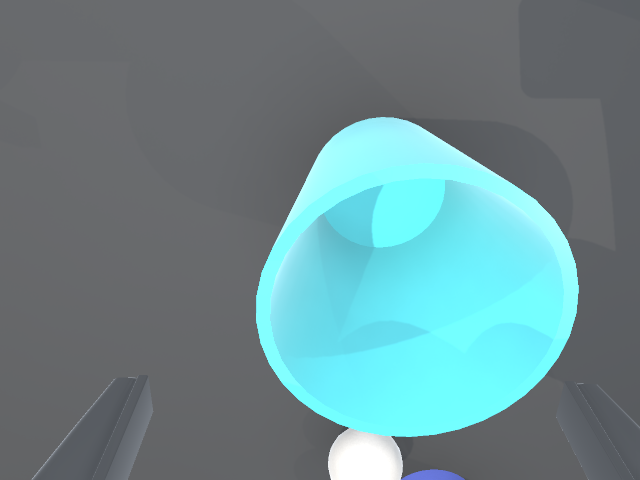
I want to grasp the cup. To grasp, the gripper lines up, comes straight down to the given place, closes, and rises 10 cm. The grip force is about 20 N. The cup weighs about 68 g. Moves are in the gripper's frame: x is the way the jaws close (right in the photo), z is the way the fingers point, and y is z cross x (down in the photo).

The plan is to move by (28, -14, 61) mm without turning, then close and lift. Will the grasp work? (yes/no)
no

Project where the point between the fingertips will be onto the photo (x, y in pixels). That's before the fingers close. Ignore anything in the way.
(433, 235)
